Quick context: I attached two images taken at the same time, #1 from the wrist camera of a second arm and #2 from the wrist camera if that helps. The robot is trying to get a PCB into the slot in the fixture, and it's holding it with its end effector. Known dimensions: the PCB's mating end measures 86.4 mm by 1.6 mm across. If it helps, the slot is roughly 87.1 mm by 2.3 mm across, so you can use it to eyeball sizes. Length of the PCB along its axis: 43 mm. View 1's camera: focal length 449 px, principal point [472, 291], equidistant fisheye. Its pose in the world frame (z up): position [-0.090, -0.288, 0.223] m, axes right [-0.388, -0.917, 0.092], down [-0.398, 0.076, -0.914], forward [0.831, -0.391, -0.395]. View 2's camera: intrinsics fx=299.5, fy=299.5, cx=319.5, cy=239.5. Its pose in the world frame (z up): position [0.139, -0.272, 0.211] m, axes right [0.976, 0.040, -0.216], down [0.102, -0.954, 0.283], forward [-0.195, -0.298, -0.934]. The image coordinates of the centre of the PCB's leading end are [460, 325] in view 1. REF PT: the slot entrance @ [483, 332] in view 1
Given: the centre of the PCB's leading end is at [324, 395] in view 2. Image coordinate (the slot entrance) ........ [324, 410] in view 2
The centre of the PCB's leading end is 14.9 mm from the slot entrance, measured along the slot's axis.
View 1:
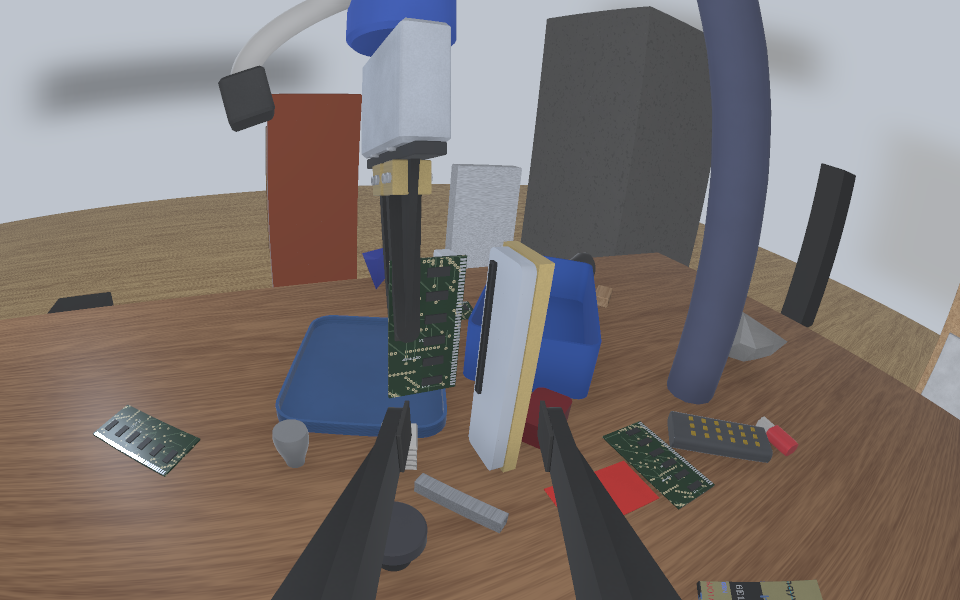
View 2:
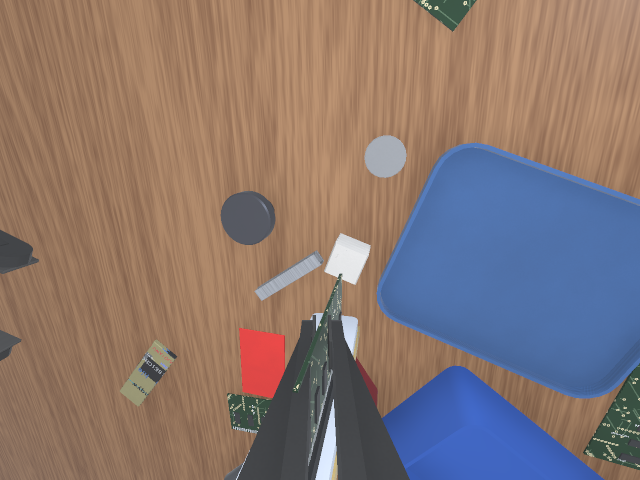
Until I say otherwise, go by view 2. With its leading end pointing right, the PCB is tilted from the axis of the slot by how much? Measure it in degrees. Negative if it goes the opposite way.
0
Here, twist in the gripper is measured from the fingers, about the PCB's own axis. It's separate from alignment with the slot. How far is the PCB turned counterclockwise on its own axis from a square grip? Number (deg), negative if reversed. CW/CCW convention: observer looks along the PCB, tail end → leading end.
-12
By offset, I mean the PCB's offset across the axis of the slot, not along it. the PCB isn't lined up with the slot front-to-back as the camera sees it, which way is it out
forward, toward the camera
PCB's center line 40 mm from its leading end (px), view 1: [394, 334]
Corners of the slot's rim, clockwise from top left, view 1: [489, 265], [491, 266], [477, 390], [475, 388]
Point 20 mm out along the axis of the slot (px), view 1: [452, 336]
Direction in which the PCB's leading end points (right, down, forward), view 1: [0.90, -0.09, 0.42]
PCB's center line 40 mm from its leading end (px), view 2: [325, 319]
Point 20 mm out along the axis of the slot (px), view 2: [325, 377]
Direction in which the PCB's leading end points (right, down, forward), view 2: [0.00, 0.96, 0.29]
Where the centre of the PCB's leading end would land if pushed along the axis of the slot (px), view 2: [324, 421]
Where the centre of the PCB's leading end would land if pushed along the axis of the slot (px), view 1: [483, 322]
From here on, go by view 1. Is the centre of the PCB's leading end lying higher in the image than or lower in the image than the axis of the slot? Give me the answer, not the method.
Higher
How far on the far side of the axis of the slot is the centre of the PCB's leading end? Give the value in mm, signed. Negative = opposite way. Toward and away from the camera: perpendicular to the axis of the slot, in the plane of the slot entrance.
-2.2
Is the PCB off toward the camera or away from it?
toward
